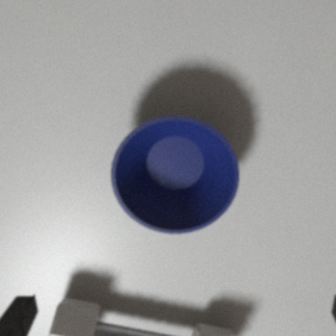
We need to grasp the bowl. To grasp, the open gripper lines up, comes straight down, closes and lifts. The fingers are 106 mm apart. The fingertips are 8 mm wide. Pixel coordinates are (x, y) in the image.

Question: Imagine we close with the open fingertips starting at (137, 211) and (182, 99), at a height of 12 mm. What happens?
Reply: It's held firmly, and lifts cleanly.
